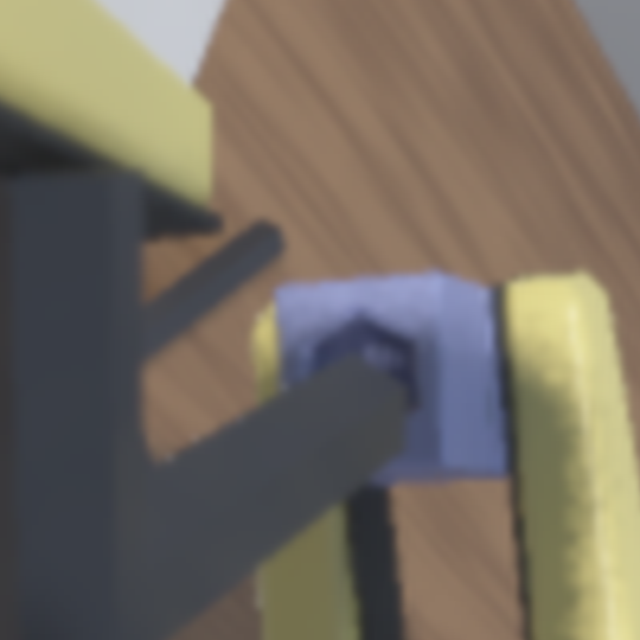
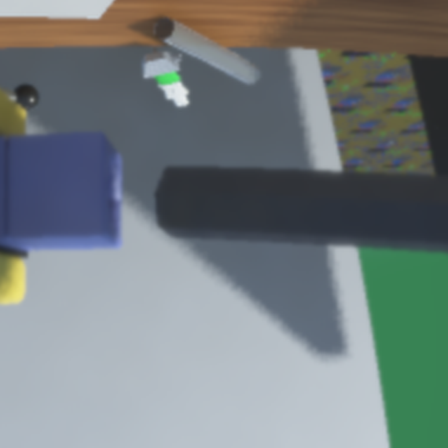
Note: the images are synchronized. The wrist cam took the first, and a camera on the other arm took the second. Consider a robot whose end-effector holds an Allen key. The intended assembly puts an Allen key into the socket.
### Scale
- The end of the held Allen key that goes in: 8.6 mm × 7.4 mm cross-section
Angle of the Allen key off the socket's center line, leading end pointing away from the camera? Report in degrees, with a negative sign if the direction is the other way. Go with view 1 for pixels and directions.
8

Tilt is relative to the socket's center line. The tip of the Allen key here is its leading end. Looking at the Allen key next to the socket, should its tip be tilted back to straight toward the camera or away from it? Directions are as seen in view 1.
Its tip should be tilted back toward the camera.
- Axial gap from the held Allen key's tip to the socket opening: 6.5 mm
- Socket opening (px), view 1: (359, 375)
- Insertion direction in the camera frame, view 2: [-0.98, 0.00, 0.17]
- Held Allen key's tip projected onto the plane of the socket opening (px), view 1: (385, 419)
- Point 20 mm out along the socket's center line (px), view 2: (281, 189)
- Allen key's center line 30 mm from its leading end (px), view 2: (426, 213)

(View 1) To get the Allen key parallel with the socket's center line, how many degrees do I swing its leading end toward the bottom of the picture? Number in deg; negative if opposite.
11

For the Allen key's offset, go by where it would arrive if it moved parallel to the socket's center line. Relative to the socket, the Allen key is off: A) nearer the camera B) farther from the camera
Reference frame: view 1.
A

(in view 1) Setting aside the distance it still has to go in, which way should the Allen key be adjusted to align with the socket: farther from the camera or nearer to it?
Farther
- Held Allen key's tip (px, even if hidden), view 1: (354, 414)
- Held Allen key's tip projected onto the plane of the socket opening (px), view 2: (109, 203)
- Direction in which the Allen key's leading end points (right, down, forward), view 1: [0.22, -0.33, 0.92]
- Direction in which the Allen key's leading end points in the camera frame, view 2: [-0.92, -0.08, 0.38]
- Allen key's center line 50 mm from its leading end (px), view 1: (110, 580)
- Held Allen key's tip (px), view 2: (164, 201)
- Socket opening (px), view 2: (114, 192)

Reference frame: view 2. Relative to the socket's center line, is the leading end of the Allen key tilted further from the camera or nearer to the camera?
Further

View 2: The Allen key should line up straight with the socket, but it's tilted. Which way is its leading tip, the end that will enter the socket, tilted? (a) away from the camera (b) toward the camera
a

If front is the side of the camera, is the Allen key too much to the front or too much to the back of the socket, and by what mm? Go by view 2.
Too much to the front, 3.4 mm.
